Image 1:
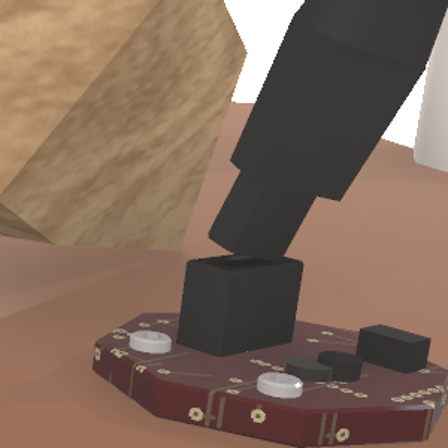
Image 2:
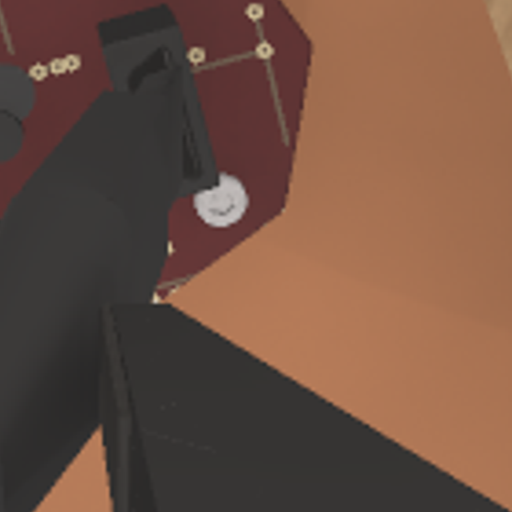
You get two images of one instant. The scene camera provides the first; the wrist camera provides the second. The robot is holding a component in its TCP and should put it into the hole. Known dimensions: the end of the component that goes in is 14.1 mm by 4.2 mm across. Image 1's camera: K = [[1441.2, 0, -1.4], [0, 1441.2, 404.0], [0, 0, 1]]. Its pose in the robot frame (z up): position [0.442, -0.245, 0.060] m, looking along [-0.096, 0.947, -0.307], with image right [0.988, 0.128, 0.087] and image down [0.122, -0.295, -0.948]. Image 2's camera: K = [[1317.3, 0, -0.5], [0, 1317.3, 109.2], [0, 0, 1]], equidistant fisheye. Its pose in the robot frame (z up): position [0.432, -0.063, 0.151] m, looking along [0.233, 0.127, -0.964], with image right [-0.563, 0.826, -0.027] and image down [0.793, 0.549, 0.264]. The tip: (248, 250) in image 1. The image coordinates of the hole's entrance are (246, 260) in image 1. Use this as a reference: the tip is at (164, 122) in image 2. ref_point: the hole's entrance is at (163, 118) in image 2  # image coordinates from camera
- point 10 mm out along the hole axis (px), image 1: (256, 193)
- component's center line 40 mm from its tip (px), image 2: (47, 340)
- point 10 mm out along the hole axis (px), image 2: (172, 146)
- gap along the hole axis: 2 mm
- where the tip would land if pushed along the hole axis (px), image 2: (162, 118)
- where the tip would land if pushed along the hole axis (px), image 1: (246, 260)

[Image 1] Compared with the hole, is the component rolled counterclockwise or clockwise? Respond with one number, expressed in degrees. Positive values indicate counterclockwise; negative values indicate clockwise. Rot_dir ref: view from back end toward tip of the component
-15.0

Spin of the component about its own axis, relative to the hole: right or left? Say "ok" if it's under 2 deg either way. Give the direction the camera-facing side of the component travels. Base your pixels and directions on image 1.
left

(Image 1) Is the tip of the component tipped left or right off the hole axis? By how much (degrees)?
left, 19.3 deg

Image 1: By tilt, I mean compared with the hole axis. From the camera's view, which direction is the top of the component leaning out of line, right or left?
Right

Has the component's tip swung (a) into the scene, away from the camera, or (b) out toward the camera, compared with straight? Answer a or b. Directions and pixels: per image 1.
a

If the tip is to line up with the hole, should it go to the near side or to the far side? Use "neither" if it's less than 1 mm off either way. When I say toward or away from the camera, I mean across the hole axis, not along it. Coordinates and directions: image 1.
neither
